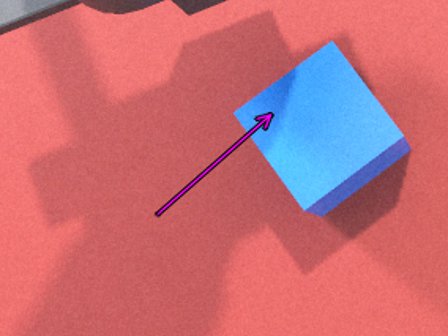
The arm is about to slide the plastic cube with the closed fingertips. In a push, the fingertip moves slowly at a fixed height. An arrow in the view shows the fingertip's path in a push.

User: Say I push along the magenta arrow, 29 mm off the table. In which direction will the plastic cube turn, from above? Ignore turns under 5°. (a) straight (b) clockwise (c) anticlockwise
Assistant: b
